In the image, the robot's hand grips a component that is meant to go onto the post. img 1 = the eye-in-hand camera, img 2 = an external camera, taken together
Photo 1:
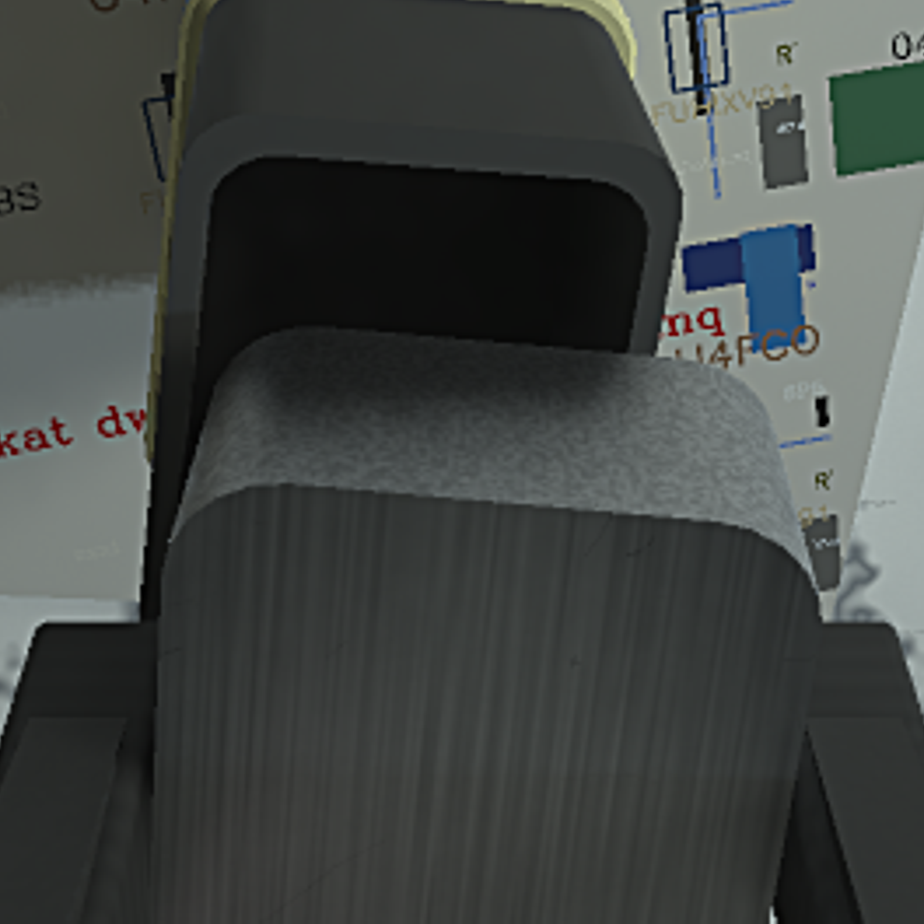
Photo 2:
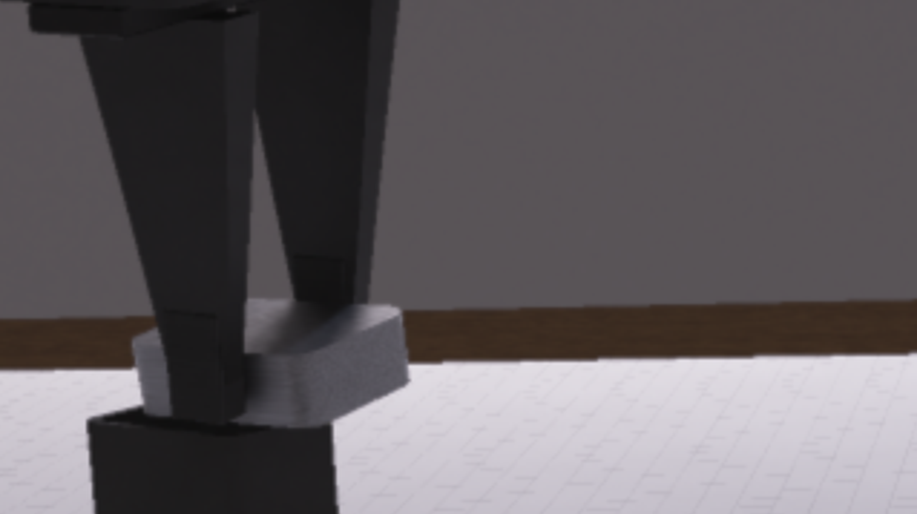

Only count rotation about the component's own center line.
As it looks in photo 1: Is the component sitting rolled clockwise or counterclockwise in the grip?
clockwise

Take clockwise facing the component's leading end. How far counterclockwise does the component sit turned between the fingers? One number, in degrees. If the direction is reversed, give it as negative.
4.9

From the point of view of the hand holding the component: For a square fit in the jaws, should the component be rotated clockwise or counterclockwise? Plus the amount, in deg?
counterclockwise, 4.9°

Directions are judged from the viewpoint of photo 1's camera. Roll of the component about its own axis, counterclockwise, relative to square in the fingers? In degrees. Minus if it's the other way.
-4.9
